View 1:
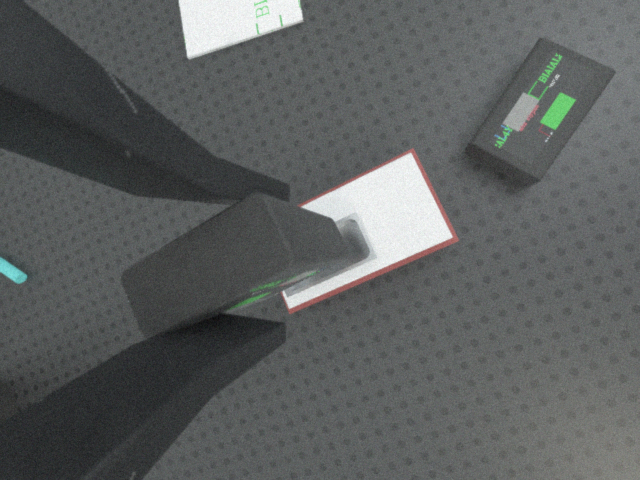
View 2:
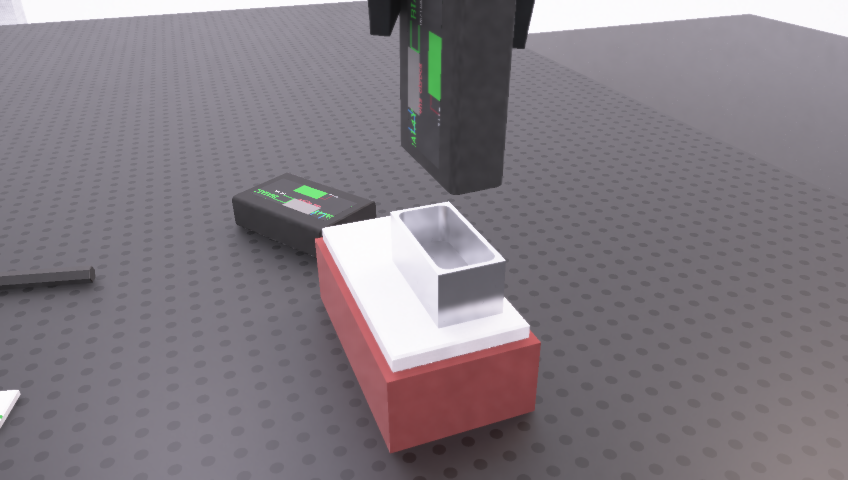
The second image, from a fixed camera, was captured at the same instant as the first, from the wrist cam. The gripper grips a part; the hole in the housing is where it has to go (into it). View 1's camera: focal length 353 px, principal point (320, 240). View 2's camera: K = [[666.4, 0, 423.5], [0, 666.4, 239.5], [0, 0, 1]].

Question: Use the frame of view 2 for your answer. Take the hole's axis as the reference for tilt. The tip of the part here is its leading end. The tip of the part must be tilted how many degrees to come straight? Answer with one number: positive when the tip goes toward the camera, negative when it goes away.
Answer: +2°

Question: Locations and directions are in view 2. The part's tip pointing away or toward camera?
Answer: away

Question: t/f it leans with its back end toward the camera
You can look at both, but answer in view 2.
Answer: true

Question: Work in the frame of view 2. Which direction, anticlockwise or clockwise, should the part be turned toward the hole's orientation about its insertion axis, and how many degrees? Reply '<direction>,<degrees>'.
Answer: clockwise,3

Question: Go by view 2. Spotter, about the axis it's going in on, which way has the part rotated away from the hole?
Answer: Counterclockwise

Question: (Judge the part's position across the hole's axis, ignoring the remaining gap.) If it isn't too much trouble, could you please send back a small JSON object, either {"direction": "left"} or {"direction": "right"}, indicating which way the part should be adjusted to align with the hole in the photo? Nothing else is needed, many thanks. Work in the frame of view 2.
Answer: {"direction": "left"}

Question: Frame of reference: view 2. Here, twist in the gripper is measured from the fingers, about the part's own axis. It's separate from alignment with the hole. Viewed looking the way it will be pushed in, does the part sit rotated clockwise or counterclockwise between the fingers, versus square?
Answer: counterclockwise

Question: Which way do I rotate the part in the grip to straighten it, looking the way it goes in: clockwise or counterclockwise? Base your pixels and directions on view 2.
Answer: clockwise

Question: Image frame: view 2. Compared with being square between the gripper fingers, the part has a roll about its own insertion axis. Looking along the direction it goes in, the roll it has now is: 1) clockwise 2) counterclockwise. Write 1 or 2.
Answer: 2

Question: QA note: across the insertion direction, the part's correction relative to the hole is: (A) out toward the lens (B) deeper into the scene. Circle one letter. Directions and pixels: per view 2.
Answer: B
